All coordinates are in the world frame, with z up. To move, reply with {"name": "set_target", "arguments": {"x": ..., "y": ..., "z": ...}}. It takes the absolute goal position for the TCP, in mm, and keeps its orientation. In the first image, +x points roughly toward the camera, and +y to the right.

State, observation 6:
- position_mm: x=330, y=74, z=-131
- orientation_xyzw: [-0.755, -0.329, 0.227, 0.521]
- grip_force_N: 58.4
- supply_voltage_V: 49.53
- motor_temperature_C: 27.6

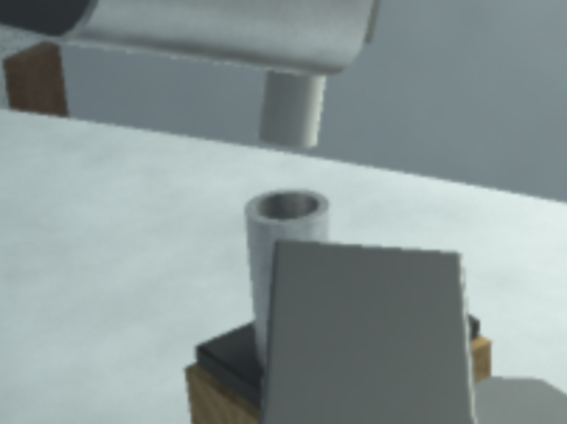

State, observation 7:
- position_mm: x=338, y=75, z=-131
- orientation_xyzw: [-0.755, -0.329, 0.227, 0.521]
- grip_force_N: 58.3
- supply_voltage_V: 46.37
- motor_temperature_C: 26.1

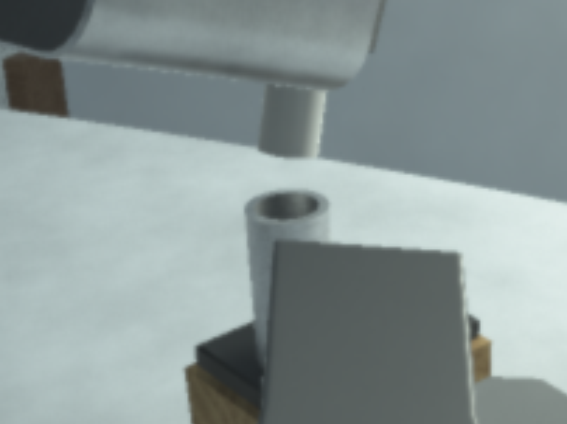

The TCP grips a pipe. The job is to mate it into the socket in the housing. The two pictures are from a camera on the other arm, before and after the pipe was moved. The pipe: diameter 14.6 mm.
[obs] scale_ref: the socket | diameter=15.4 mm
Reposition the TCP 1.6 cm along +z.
{"name": "set_target", "arguments": {"x": 338, "y": 75, "z": -115}}
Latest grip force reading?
58.3 N
